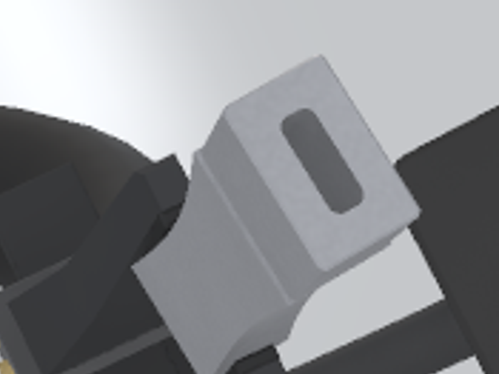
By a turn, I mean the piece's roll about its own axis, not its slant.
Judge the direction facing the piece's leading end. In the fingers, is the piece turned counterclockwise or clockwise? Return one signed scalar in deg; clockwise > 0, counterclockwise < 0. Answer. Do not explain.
-5.2
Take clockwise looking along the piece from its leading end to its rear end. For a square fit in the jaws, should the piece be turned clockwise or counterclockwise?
Clockwise
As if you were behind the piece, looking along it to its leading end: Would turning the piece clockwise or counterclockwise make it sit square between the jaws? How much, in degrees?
Counterclockwise, 5.2°
